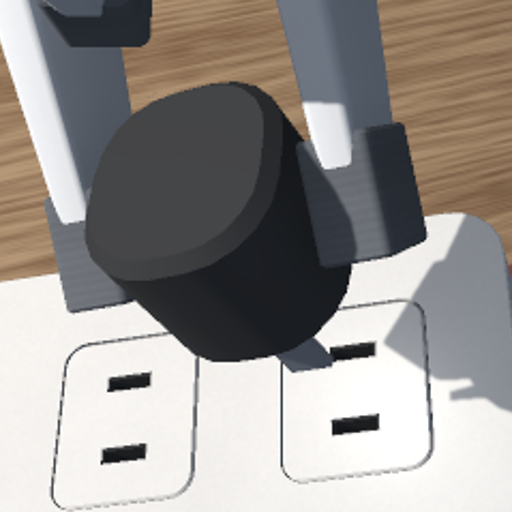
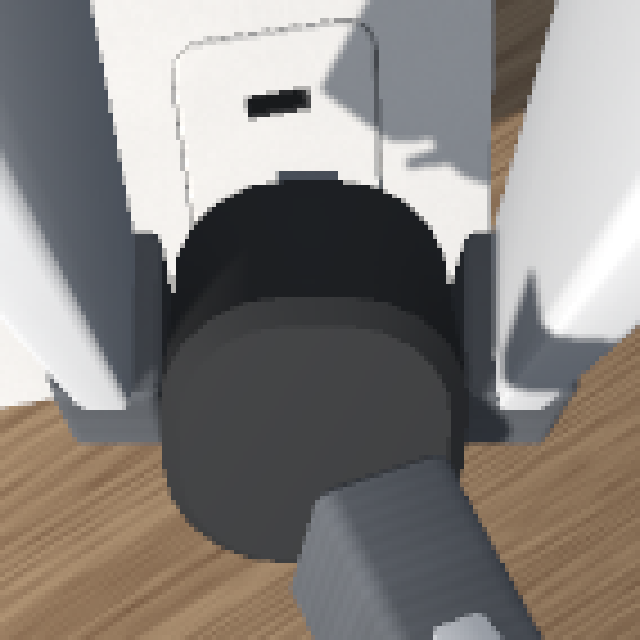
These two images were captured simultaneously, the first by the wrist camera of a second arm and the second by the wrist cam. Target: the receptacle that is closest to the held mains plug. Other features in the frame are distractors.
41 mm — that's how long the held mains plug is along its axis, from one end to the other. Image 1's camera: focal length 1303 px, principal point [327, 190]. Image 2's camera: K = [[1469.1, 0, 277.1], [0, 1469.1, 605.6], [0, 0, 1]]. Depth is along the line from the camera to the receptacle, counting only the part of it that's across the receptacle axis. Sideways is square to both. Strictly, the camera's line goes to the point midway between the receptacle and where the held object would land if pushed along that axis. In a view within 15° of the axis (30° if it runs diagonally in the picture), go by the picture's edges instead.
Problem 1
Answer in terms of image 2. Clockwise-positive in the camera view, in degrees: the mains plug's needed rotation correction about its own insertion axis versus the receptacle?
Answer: -5.1°
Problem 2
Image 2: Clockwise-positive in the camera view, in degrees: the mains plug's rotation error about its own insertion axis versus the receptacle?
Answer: 5.1°
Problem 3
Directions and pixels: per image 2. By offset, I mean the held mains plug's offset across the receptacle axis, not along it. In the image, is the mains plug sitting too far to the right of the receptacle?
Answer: No
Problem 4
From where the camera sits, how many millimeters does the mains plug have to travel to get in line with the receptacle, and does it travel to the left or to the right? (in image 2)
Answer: 1.0 mm, to the right
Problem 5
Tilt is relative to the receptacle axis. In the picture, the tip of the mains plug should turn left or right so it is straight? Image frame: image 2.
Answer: left
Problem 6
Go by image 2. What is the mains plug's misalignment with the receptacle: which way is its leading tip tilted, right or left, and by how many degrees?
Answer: Right, 9.7 degrees
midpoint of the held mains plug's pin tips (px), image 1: [316, 326]
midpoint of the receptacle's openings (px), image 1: [354, 387]
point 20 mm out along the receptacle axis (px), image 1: [323, 325]
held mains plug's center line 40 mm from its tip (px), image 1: [180, 175]
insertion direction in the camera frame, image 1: [0.24, 0.57, 0.79]
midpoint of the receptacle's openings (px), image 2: [283, 155]
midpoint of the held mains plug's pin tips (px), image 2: [306, 231]
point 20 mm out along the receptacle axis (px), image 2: [316, 231]
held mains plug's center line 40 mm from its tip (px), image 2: [313, 443]
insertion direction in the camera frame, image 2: [-0.18, -0.64, 0.75]
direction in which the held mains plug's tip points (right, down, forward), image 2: [0.00, -0.66, 0.75]
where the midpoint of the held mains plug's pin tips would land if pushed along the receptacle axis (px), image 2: [274, 156]
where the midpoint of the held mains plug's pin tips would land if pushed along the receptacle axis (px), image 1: [347, 388]
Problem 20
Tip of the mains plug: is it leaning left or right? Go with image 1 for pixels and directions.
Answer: Right.
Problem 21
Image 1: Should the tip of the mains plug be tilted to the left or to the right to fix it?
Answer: The tip should be tilted to the left.
